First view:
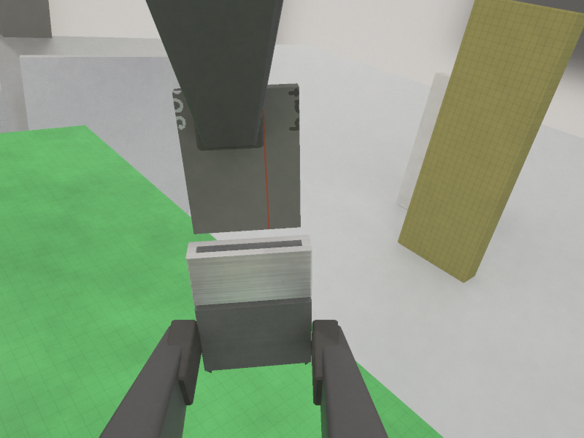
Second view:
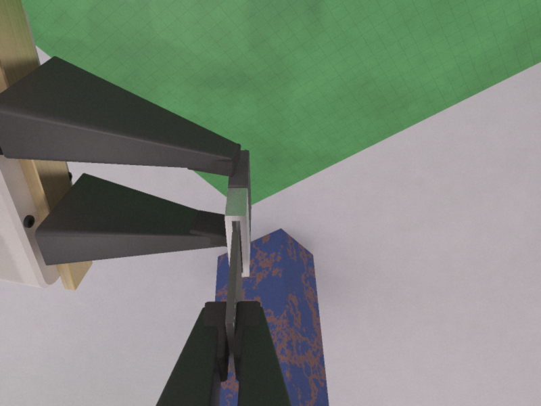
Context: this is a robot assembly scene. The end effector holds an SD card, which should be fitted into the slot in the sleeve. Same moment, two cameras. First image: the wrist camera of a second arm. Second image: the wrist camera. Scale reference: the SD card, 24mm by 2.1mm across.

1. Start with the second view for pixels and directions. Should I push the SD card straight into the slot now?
Yes. It's lined up and straight, so slide it straight in.
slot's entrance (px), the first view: [249, 246]
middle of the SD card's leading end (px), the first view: [247, 228]
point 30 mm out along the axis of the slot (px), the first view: [239, 121]
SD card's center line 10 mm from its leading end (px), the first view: [244, 189]
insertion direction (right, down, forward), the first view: [0.02, 0.86, 0.52]
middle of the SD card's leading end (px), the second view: [237, 258]
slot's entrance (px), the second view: [237, 248]
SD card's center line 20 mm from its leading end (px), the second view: [234, 311]
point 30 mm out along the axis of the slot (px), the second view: [232, 327]
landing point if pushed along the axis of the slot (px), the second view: [238, 248]
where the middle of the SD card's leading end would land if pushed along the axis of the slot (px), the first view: [249, 246]
